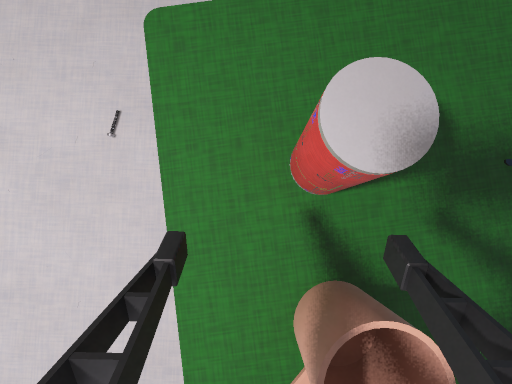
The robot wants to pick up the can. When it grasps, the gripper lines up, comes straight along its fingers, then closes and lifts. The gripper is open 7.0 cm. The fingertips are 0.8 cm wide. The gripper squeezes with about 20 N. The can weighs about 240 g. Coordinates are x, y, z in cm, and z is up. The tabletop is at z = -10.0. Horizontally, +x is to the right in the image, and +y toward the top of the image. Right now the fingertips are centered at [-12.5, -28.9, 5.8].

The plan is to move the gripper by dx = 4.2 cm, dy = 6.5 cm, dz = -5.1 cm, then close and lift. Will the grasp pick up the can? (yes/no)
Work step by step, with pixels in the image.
Open fingertips: [288, 111] and [420, 113]
Their height above the table: 10.7 cm
Way in: clear.
The fingers overlap it by 3.3 cm from their tips.
Width at the pads: 5.2 cm
Once gripped, the pads press on it head-on.
Weight: about 240 g
Center of mass: [340, 147]
The pads can hold that.
Answer: yes

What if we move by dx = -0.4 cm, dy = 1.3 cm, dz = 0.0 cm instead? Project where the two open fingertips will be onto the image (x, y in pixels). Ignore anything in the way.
[176, 207] and [372, 210]

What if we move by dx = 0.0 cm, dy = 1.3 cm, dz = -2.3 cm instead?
[199, 207] and [362, 210]
